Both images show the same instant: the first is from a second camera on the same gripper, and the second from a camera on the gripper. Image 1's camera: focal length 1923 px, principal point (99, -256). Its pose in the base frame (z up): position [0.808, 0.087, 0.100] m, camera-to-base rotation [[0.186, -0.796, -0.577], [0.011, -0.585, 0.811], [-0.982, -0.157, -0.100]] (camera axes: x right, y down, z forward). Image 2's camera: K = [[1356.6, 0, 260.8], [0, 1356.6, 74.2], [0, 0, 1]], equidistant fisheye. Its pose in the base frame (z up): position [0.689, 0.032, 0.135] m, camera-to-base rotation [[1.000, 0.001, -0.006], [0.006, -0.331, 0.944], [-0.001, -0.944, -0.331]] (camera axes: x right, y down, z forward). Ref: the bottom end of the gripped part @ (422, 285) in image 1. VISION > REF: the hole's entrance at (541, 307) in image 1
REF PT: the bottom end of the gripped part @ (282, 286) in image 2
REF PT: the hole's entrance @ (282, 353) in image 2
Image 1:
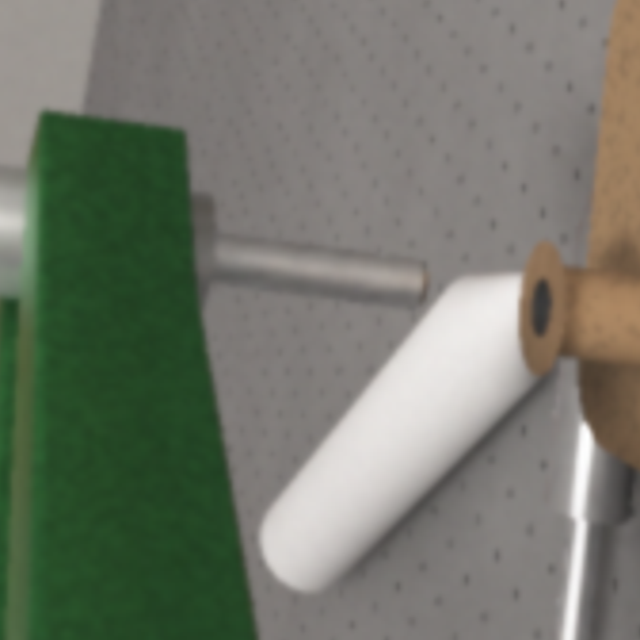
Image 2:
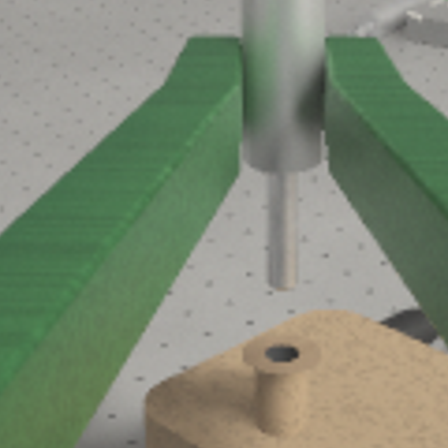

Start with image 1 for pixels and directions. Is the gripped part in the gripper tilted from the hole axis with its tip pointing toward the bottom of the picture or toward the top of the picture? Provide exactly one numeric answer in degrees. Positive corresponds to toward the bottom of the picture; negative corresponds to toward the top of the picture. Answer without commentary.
0
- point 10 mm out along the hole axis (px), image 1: (420, 291)
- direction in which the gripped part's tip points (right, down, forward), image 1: [0.98, 0.15, 0.10]
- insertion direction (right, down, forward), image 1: [0.98, 0.16, 0.10]
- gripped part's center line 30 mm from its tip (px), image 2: (283, 65)
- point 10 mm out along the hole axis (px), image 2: (282, 286)
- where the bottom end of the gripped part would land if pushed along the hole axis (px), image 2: (282, 351)
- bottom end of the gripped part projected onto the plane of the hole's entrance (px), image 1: (540, 300)
